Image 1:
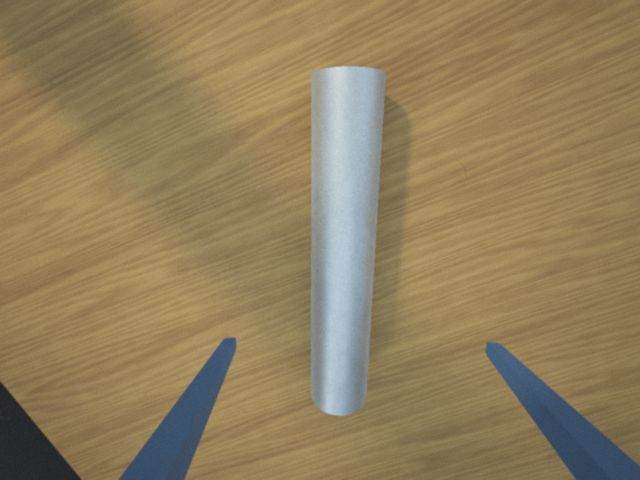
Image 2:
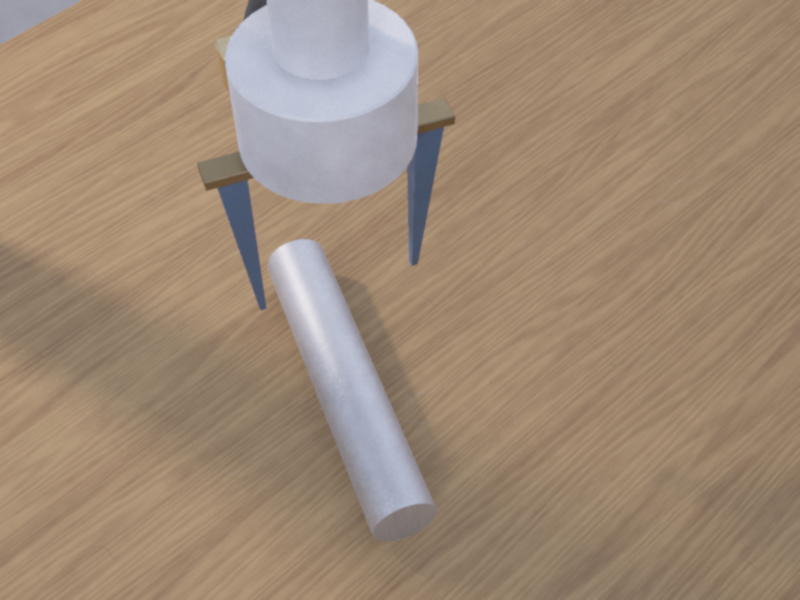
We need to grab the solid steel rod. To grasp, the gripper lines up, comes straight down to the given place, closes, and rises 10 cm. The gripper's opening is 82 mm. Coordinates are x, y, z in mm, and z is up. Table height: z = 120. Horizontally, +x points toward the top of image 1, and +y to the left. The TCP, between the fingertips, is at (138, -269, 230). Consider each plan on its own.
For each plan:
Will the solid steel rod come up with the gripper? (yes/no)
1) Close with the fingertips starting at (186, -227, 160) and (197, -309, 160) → no
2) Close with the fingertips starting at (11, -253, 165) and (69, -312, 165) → no
